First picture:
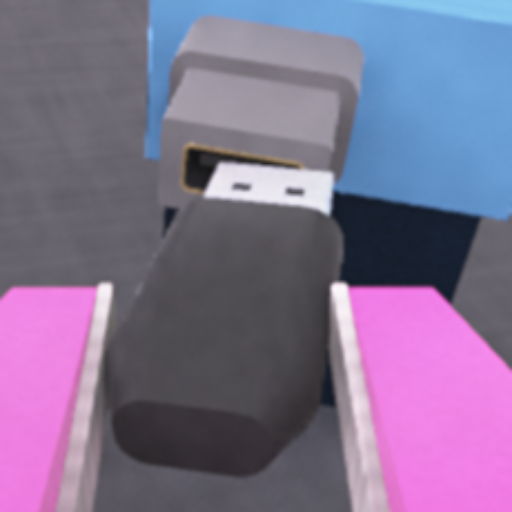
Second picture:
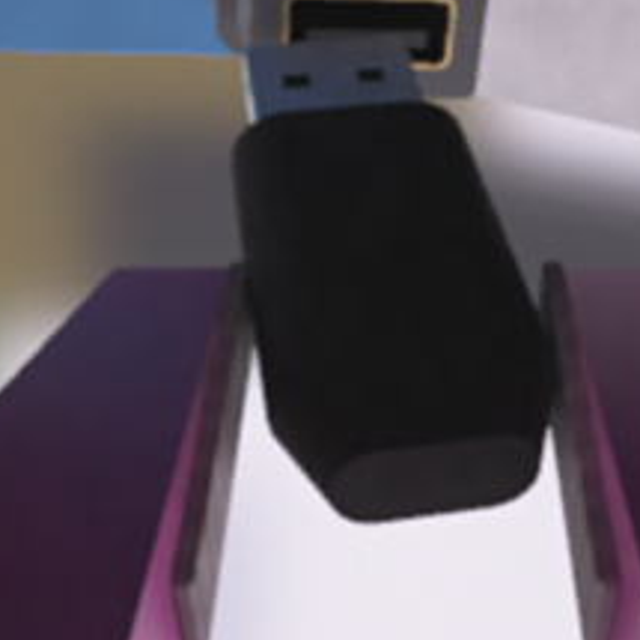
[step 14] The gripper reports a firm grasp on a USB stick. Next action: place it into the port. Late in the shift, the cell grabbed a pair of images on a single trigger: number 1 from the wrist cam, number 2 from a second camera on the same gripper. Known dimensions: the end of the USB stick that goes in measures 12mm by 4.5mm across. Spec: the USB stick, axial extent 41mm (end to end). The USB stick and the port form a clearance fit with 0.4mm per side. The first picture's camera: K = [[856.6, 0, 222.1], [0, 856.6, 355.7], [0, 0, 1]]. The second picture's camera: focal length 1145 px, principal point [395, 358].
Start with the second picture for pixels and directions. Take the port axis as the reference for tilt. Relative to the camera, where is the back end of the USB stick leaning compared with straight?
Away from the camera
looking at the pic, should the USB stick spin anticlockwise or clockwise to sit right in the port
clockwise
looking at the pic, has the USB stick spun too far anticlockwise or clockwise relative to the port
anticlockwise
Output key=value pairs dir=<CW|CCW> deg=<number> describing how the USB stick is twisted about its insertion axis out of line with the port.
dir=CCW deg=5
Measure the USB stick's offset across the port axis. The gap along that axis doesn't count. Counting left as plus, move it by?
-4.2 mm
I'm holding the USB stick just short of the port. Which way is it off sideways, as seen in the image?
Left.
